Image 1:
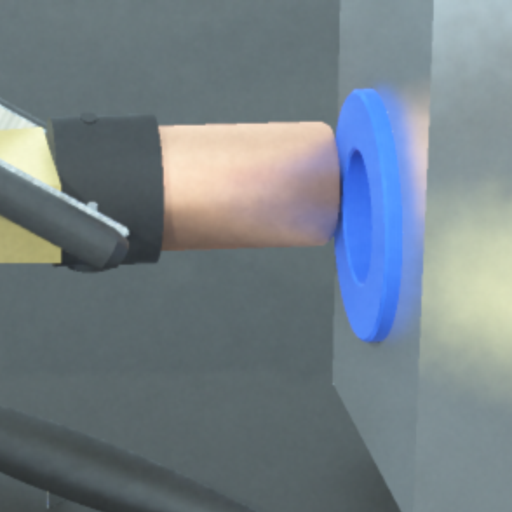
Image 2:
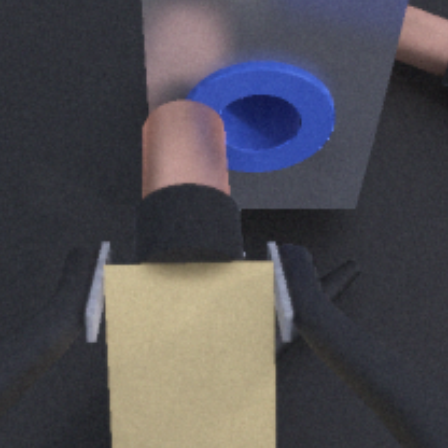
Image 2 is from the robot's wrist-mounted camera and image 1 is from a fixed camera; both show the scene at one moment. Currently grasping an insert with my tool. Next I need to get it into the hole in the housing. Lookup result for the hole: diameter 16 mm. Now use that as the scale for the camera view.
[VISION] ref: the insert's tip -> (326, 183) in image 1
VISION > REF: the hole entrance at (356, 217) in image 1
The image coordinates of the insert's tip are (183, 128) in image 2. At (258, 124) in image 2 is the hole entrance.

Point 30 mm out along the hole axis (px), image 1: (106, 233)
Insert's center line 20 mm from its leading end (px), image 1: (169, 188)
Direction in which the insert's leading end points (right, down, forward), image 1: [1.00, -0.04, 0.08]
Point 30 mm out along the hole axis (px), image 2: (268, 255)
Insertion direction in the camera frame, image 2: [0.01, -0.84, 0.55]
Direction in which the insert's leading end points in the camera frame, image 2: [-0.01, -0.81, 0.58]
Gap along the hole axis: 0.8 mm
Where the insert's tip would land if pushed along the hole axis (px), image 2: (183, 124)
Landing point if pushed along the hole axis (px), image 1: (332, 183)
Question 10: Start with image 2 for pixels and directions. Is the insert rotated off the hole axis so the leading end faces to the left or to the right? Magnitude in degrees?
1 deg left
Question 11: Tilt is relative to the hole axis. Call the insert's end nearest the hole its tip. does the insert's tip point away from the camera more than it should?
yes
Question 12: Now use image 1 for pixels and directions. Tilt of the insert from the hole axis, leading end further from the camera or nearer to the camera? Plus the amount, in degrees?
2 deg further
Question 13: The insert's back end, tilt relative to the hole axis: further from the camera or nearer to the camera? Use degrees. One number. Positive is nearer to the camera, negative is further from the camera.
2
